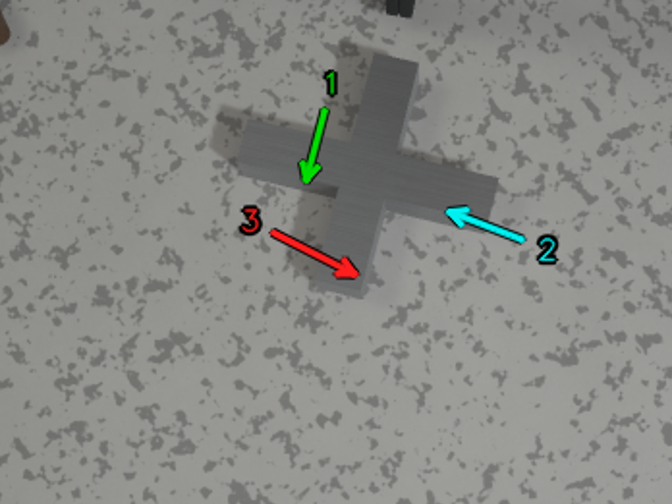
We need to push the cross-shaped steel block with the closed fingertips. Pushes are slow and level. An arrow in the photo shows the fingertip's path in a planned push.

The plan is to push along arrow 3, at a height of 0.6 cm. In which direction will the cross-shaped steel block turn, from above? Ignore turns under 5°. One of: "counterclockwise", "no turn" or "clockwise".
counterclockwise

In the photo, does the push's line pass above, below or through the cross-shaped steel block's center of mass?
Below it

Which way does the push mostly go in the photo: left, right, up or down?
right

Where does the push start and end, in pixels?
From (273, 232) to (354, 274)
